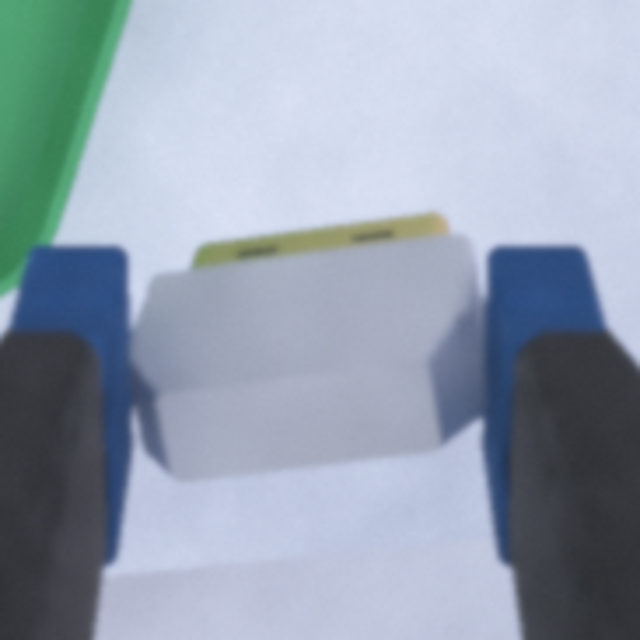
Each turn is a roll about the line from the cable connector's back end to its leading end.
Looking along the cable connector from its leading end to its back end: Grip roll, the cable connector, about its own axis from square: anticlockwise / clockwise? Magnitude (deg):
10.1° clockwise
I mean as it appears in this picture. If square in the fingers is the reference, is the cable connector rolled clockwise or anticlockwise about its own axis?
anticlockwise
